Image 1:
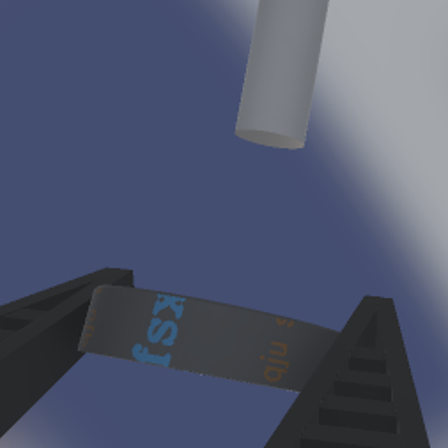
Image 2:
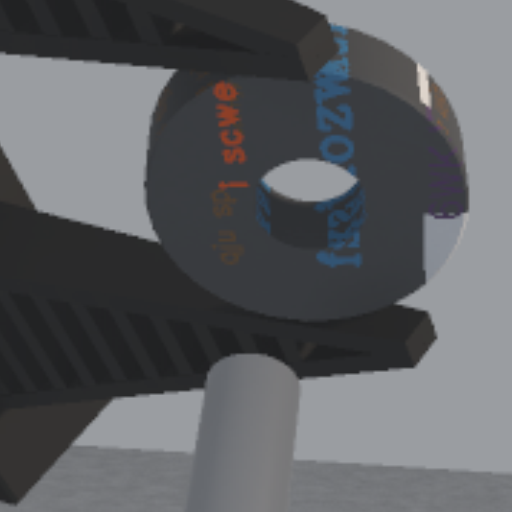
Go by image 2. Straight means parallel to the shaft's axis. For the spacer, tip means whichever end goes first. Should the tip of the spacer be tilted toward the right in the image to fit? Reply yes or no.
no

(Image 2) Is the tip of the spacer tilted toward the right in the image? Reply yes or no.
yes

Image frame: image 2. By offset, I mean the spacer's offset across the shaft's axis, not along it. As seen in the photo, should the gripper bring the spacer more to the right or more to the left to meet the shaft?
It should bring it more to the left.

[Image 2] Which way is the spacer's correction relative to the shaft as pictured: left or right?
Left

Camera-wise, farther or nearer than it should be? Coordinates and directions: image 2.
Nearer
